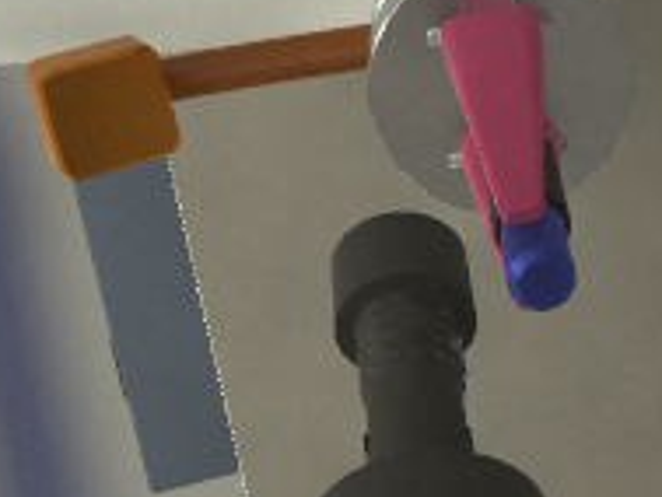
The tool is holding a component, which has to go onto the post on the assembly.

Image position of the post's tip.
x=542, y=283

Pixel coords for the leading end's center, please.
x=399, y=264

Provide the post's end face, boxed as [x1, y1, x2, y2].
[518, 261, 566, 305]

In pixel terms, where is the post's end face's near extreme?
x=541, y=261

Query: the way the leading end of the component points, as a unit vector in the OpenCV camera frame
[-0.09, -0.65, 0.75]

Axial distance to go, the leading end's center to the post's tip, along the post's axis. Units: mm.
14.0 mm

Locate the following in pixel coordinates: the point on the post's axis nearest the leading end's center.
x=548, y=316

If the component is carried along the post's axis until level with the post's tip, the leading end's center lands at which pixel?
x=400, y=233

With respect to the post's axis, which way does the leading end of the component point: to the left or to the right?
Left

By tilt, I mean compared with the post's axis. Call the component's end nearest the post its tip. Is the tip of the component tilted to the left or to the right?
The tip is tilted to the left.

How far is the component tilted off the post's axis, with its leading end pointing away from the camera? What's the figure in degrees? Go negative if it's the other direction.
-18

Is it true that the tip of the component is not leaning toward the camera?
No

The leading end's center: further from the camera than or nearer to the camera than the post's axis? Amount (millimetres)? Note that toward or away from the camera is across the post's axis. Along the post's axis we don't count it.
Nearer, 11.8 mm

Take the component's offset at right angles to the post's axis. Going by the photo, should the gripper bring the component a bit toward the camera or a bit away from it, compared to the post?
A bit away from the camera, 11.8 mm.
